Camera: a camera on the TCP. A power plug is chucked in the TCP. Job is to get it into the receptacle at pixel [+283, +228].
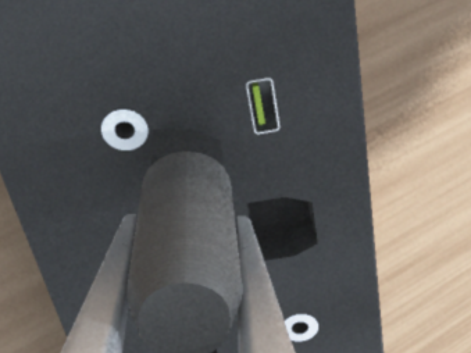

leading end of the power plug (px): [187, 164]
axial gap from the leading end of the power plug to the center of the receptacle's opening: 3.5 mm
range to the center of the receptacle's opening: 14.5 cm
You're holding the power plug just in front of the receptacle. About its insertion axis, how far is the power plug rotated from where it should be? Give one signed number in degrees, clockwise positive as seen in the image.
+11.9°
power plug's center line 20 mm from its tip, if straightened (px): [184, 222]
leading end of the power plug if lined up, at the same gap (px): [285, 237]
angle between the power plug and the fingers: 16.2°
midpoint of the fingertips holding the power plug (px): [187, 221]
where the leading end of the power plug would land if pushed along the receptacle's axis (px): [187, 156]
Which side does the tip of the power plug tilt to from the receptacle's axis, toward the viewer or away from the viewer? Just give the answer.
away
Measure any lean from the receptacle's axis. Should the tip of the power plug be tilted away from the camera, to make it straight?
No
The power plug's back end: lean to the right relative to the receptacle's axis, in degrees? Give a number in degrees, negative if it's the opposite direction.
1.2
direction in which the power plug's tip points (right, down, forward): [-0.04, -0.38, 0.92]
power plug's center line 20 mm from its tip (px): [186, 219]
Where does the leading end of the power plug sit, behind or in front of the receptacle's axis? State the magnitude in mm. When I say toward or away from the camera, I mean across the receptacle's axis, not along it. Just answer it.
23.2 mm in front
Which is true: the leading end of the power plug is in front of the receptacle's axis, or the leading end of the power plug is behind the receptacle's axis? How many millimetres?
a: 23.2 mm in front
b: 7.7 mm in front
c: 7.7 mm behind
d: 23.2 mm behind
a
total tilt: 2.0°
